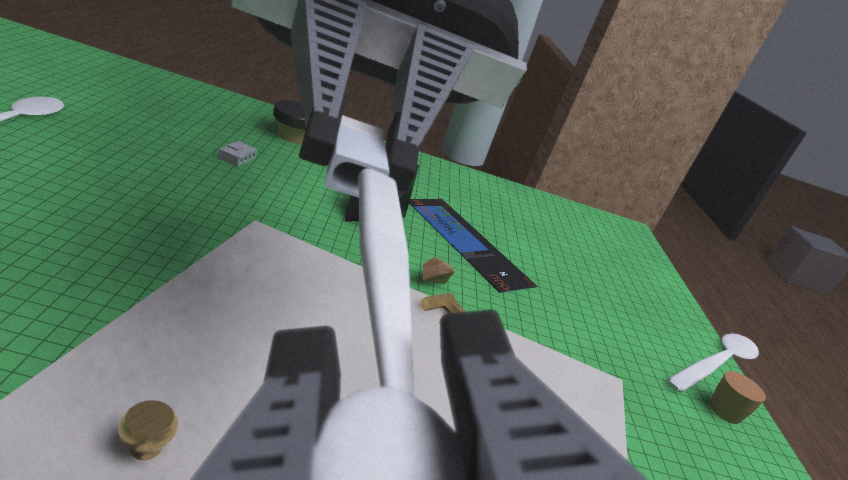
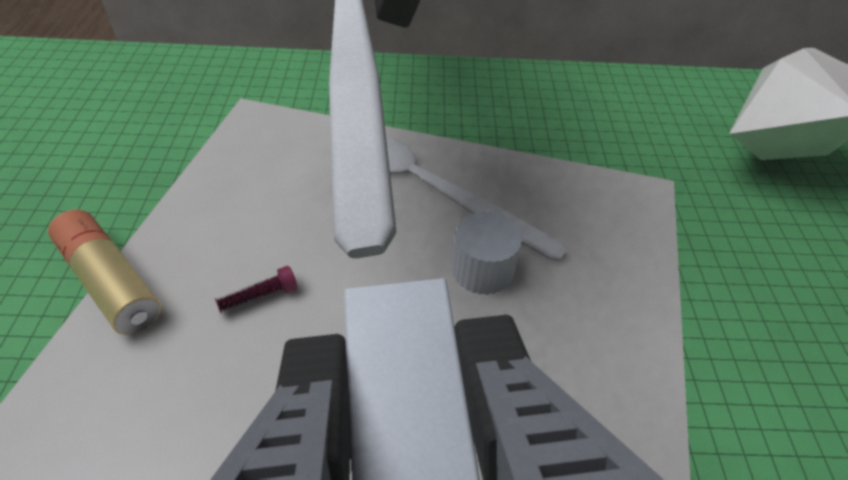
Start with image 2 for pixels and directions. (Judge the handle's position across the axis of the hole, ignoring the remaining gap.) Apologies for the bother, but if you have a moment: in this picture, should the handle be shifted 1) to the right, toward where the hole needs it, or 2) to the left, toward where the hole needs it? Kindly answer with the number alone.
1

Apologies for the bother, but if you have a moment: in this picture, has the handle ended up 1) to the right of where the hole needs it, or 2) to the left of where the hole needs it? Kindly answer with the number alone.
2

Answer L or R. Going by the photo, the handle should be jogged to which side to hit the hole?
R

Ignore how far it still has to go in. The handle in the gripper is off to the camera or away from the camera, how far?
To the camera, 5 mm.
